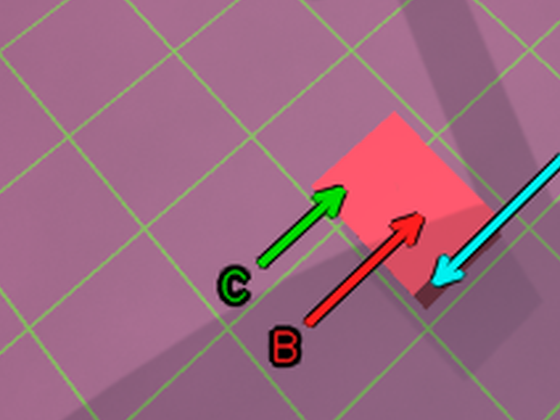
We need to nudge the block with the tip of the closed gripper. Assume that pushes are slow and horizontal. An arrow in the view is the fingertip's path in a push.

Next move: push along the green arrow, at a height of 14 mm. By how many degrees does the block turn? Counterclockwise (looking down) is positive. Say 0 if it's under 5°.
-42
